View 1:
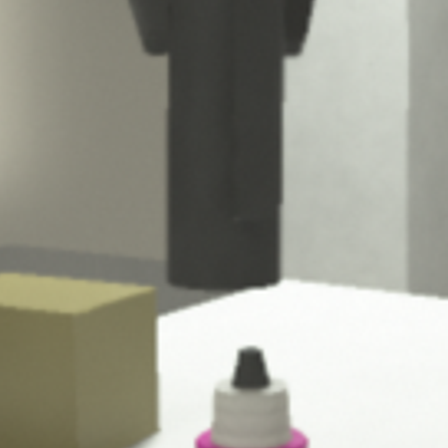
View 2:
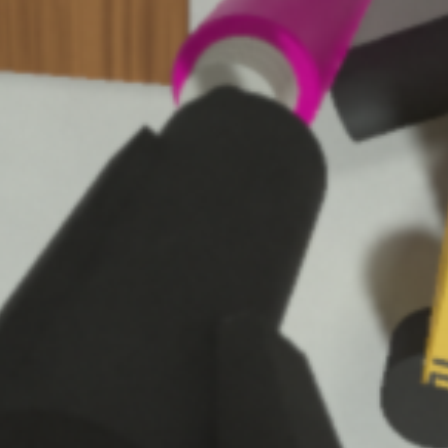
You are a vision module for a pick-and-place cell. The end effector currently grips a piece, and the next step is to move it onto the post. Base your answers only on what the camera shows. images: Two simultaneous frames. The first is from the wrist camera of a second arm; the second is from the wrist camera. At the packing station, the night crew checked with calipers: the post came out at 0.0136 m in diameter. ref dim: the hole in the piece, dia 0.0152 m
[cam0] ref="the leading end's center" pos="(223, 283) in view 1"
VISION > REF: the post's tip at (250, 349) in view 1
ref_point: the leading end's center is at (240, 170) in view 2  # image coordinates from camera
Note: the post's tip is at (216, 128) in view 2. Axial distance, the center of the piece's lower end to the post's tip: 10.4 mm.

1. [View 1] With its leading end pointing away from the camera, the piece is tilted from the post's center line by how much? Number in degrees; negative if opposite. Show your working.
If it were straight, the piece would be seen about 79° from end-on
It's seen about 82° from end-on
Its rear end leans 82 - 79 = 3° away from the camera, so its leading end points toward the camera
Answer: -3
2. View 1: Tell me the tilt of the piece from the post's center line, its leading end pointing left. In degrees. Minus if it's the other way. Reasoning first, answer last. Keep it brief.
Leading end at (223, 283)
30 mm back along its center line: (225, 98)
If it were straight, that would be at (220, 99)
The difference has a component of 4.9 px right
At about 6.27 px/mm, that's 4.9 / 6.27 = 0.8 mm
Its rear end leans asin(0.8 / 30) = 2° that way, so its leading end points left
Answer: +2
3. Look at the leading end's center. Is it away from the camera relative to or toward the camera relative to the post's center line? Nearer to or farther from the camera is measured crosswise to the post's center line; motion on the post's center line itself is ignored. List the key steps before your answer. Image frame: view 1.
View 1: leading end at (223, 283), post at (250, 349)
View 2: leading end at (240, 170), post at (216, 128)
Let g be the gap along the axis, d the offset away from view 1's camera, and s the offset to the right in view 1
s ≈ -4.3 mm
In view 1 it looks 10.7 mm out along the axis: 0.97 g + 0.24 d = 10.7
In view 2 it looks 4.5 mm across the axis (right is positive): 0.82 d - 0.57 s = 4.5
Solving: g = 10.4 mm, d = 2.5 mm
Answer: away
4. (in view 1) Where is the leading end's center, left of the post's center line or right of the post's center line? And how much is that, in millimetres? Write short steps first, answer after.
Leading end at (223, 283), post at (250, 349)
Gap along the axis ≈ 10.4 mm
Pushed straight on, it lands at (224, 345)
Its miss has a component of 26.1 px left
Scale that way ≈ 6.12 px/mm
Offset = 26.1 / 6.12 = 4.3 mm
Answer: left, 4.3 mm
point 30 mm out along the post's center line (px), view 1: (248, 165)
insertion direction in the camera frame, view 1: [0.01, 0.96, 0.26]
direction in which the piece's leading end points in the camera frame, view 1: [-0.01, 0.98, 0.21]
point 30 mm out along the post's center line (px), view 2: (143, 235)
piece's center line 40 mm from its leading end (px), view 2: (132, 386)
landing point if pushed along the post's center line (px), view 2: (259, 137)
